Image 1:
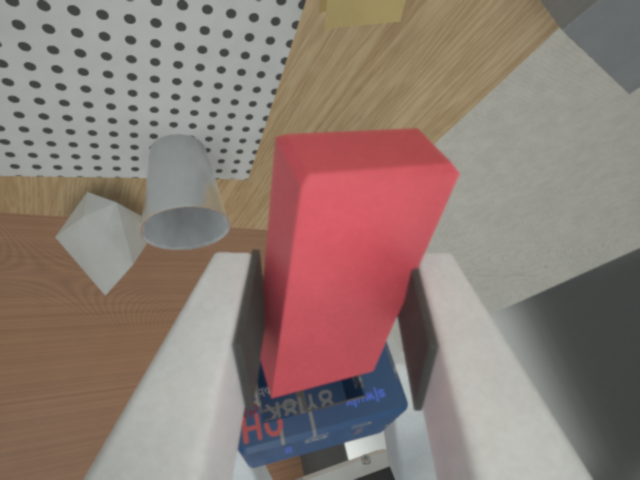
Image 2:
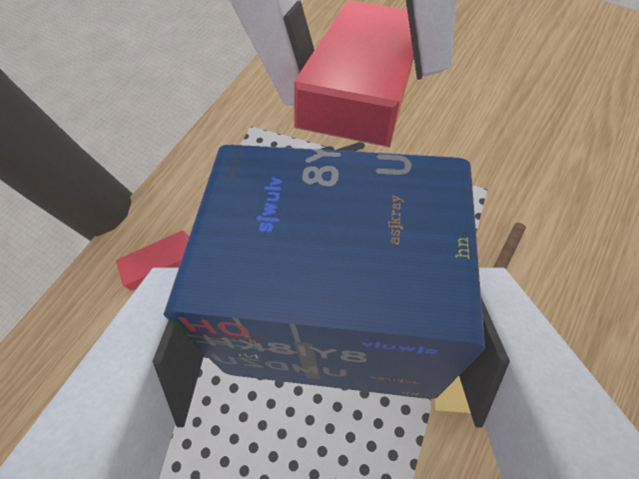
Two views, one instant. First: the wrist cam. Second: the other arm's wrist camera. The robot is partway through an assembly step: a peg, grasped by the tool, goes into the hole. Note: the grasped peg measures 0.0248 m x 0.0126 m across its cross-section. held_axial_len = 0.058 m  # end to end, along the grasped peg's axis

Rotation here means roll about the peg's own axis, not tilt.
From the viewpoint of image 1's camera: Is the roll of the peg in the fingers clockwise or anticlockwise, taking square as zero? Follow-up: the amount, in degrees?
20° anticlockwise
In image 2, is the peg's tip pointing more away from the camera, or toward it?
toward
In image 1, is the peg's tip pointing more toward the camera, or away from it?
away
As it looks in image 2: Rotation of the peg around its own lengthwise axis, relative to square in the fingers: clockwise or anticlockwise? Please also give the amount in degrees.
20° clockwise
